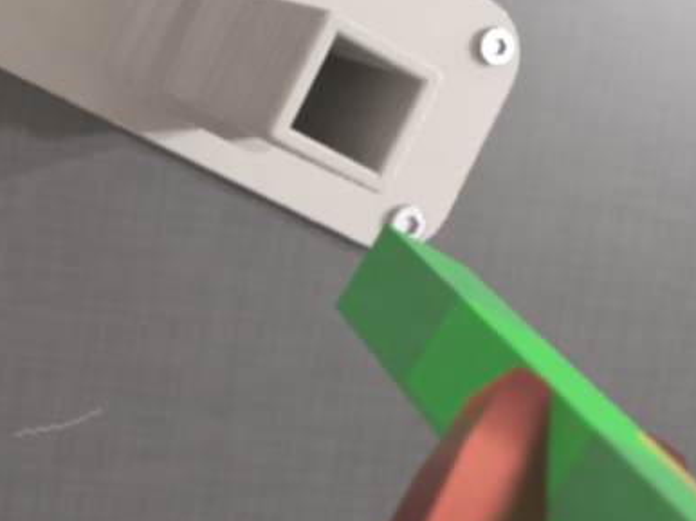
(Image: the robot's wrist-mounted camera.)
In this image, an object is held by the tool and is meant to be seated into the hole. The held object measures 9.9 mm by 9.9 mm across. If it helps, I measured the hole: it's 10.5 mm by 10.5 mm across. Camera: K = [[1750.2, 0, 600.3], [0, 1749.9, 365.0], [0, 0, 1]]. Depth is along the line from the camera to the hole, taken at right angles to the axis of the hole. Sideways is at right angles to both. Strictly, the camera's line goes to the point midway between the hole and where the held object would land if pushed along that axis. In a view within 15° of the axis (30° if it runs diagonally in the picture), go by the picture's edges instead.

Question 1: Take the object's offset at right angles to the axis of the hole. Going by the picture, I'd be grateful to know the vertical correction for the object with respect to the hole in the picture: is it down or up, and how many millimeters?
Up, 15 mm
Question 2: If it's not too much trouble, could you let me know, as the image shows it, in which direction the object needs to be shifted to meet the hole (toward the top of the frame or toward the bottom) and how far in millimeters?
Toward the top of the frame, 15 mm
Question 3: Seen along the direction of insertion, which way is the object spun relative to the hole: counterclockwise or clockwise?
It's spun clockwise.
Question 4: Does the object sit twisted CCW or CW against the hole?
It sits twisted 3° CW.
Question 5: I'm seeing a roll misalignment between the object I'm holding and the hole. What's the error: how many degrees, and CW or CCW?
3° CW
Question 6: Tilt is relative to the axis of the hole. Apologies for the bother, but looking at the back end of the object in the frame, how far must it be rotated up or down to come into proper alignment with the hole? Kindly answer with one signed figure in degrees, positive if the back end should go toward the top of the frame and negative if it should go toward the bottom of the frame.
+6°
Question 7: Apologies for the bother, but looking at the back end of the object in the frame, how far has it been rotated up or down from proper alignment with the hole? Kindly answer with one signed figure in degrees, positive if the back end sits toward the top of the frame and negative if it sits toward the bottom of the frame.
-6°
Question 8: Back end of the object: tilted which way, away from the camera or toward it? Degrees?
Toward the camera, 4°
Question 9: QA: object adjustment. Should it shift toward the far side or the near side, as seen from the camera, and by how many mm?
Near side, 10 mm
